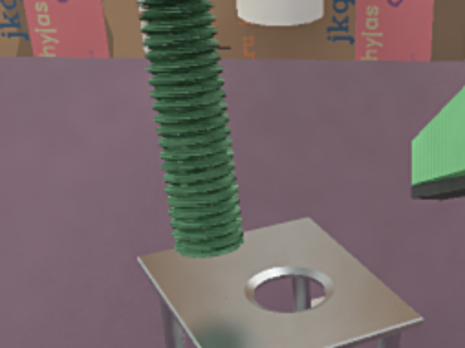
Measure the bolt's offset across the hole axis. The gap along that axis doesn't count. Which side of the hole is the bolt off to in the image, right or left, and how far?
Left, 17.5 mm
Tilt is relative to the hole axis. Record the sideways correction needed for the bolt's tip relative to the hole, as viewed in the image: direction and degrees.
Left, 3°
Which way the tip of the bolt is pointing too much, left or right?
It points too much to the right.
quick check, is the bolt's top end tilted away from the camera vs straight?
yes
